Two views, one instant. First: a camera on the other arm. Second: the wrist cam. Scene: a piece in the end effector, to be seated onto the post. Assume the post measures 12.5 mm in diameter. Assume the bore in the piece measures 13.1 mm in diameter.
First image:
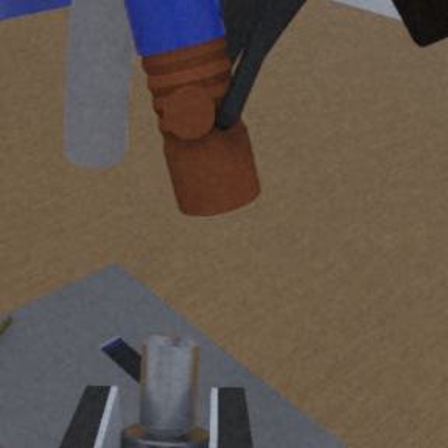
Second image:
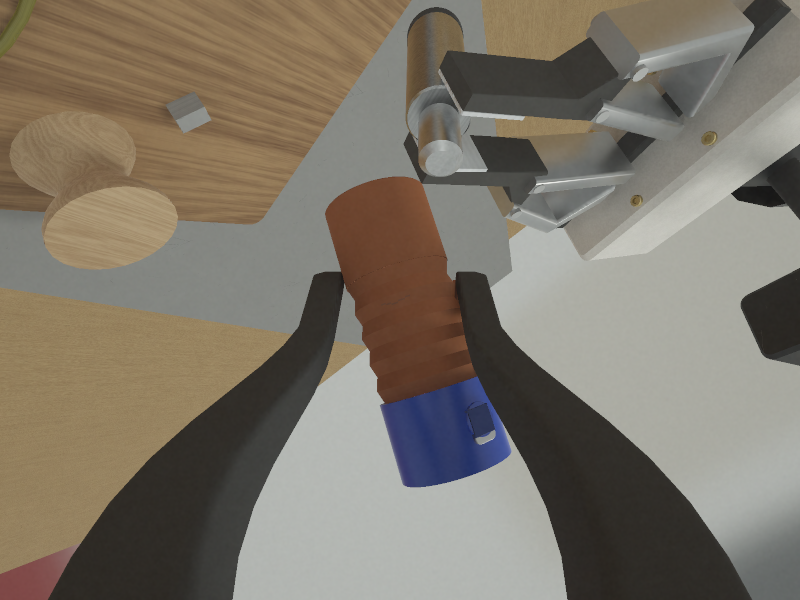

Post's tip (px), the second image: (440, 163)
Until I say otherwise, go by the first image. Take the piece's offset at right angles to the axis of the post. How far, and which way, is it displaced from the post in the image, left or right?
9.6 mm right
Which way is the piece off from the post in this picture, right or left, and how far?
Right, 9.6 mm
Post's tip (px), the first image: (171, 334)
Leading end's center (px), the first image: (220, 199)
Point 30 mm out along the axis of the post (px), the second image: (444, 244)
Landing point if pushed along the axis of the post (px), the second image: (381, 112)
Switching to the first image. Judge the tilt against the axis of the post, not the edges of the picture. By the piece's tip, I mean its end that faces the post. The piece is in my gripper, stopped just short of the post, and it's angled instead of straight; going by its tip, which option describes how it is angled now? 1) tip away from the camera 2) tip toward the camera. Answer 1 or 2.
1
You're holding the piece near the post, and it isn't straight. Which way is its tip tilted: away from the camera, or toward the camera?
away
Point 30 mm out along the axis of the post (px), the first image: (178, 197)
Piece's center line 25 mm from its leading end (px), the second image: (409, 316)
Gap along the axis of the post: 3.26 cm
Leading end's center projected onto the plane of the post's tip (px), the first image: (213, 330)
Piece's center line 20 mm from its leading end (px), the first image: (201, 123)
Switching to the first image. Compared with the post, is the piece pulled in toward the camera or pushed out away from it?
Pushed out
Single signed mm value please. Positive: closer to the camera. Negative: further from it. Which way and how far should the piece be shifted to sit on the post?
20.0
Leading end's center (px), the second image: (374, 202)
